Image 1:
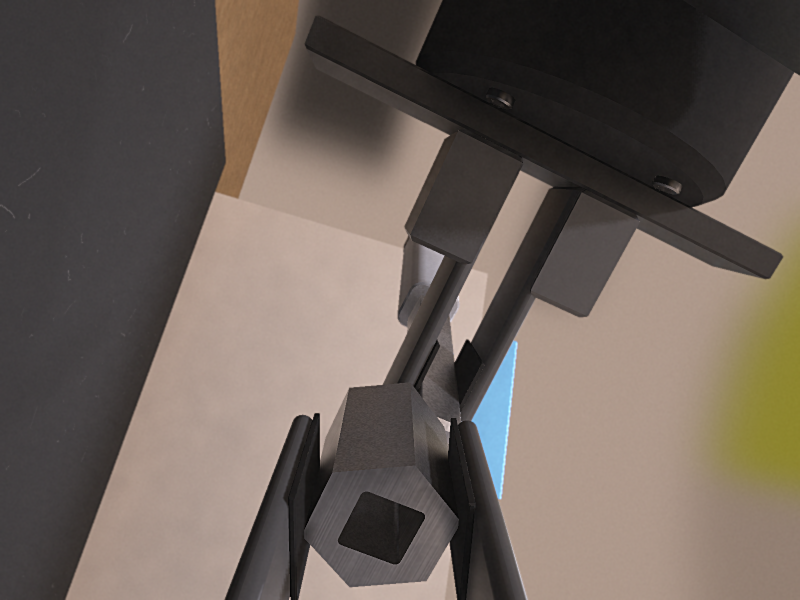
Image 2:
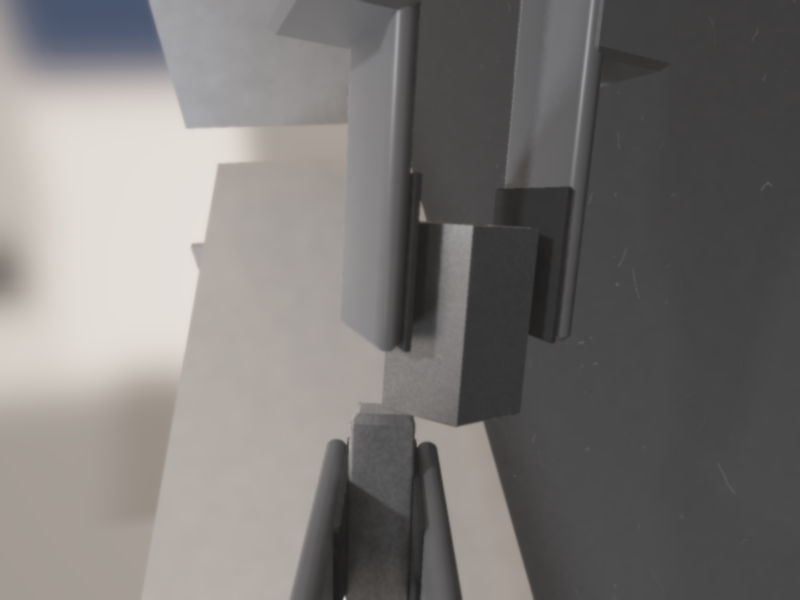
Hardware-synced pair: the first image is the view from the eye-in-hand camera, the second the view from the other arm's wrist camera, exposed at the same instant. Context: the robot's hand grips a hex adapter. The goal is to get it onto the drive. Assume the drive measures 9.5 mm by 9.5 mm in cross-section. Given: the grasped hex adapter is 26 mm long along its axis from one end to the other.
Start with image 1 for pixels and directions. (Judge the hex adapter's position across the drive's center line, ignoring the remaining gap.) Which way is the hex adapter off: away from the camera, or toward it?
toward

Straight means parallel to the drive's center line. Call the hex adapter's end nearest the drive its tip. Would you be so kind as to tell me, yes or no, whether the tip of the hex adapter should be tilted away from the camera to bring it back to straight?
No

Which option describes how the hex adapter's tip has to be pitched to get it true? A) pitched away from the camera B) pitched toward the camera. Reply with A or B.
B

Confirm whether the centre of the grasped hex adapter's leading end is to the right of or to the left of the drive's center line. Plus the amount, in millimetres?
Left, 9.1 mm

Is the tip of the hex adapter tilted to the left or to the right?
The tip is tilted to the left.

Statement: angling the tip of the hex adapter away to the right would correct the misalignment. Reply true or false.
true
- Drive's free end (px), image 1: x=431, y=440
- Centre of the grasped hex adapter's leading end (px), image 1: x=385, y=431
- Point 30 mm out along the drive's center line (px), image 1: x=434, y=578
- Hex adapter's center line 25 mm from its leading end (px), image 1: x=381, y=521
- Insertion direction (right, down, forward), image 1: [0.04, -0.42, 0.91]
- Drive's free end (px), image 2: x=383, y=408
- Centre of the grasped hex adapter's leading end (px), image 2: x=446, y=397
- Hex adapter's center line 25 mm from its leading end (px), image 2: x=459, y=233
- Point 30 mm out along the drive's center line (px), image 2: x=390, y=211
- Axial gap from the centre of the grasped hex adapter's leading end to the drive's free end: 1.9 mm
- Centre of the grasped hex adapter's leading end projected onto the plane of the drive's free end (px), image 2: x=446, y=409
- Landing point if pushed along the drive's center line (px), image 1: x=385, y=424

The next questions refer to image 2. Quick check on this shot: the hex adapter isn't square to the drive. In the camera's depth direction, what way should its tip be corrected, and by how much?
Toward the camera, 9°

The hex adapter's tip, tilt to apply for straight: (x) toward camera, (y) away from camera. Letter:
x

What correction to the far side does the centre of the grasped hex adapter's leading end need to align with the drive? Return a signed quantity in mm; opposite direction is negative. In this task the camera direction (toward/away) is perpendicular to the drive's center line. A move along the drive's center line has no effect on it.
-1.2

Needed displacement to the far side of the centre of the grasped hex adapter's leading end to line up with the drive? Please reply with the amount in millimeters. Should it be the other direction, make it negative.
-1.2
